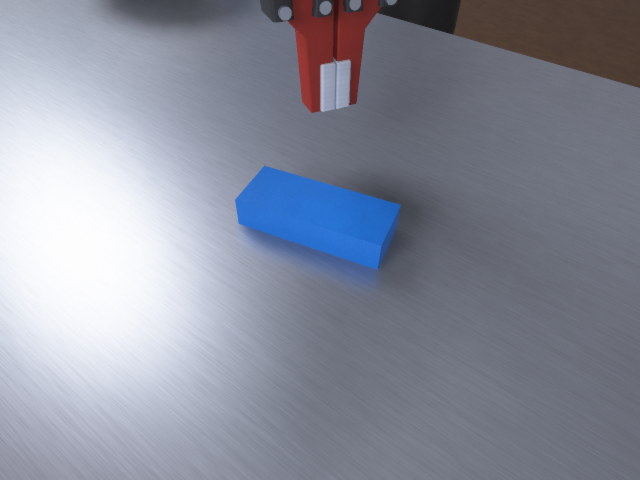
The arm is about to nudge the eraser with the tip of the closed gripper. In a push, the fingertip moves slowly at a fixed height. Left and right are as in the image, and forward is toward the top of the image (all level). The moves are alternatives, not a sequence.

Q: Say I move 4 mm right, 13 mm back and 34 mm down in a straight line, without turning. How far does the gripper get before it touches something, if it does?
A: About 30 mm

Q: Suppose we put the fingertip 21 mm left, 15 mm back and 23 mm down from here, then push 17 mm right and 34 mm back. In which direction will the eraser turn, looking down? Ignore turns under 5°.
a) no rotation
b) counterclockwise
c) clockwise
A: b

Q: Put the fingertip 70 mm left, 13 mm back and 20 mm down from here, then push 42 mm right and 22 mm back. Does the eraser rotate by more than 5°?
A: No

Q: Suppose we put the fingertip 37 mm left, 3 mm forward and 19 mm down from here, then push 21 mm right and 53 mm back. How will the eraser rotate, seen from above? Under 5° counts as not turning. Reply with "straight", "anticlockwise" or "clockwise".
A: anticlockwise

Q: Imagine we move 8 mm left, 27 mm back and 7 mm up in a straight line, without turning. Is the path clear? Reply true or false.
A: true

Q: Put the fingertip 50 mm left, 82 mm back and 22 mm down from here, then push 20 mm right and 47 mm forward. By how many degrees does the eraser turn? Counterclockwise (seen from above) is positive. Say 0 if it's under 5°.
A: -34

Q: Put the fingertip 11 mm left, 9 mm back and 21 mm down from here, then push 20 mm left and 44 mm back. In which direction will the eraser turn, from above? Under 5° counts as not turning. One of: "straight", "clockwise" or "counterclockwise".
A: counterclockwise

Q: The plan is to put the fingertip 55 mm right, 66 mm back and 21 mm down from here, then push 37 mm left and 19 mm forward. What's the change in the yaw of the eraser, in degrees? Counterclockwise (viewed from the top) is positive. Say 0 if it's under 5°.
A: 8

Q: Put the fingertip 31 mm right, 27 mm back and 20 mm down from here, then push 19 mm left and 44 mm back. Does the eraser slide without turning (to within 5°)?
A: No.

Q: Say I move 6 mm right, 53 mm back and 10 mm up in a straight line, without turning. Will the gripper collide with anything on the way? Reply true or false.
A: false

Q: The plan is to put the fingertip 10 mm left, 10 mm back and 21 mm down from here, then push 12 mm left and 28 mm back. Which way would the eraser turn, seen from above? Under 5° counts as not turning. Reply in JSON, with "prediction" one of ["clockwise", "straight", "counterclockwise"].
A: {"prediction": "counterclockwise"}

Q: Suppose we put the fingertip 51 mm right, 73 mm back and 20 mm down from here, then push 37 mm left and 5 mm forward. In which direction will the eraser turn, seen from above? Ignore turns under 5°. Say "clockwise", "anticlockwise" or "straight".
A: clockwise

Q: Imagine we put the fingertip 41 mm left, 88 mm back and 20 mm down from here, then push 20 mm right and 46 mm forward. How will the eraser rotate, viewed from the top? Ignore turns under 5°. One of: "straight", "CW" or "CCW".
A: CW

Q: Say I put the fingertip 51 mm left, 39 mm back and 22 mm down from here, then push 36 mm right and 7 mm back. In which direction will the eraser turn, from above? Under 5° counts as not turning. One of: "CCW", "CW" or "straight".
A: straight
